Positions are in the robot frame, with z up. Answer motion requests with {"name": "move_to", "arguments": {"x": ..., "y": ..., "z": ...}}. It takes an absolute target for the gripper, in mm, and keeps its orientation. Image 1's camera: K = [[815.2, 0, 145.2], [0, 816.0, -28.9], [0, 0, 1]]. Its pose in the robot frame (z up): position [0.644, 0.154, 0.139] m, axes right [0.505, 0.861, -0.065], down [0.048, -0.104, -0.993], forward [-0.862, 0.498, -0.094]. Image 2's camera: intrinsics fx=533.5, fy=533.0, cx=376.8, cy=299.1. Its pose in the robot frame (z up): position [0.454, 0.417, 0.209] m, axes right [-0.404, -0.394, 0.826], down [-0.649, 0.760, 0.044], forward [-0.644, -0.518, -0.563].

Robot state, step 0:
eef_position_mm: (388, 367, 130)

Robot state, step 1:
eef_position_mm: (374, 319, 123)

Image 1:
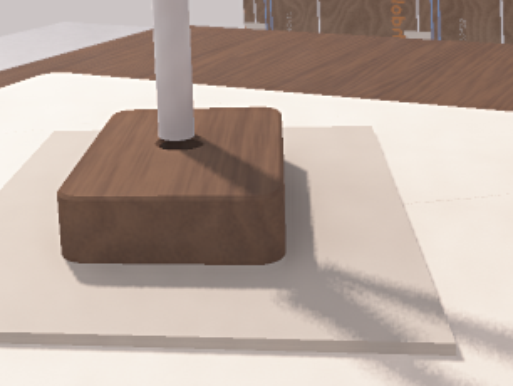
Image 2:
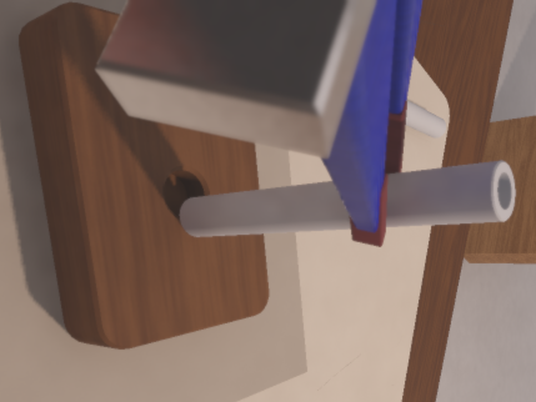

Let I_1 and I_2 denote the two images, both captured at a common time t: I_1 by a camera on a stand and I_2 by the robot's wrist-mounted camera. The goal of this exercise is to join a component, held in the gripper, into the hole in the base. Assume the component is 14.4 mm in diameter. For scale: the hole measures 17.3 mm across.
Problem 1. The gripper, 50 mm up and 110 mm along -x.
{"name": "move_to", "arguments": {"x": 264, "y": 319, "z": 173}}

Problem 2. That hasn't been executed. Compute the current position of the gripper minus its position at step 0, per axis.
(-14, -48, -7)
